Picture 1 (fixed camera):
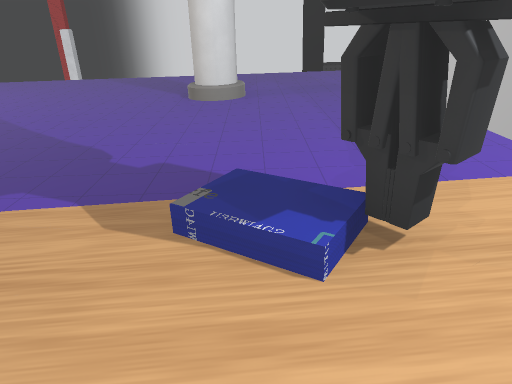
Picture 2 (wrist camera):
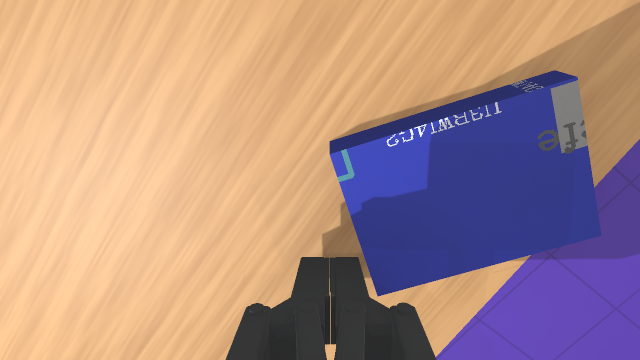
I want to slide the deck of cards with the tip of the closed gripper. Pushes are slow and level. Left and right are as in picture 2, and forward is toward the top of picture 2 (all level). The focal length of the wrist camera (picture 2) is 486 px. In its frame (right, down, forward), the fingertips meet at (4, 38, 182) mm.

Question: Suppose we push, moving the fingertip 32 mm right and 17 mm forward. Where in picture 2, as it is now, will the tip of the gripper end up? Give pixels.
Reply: (418, 239)

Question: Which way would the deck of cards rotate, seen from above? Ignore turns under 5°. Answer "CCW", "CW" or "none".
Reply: CCW
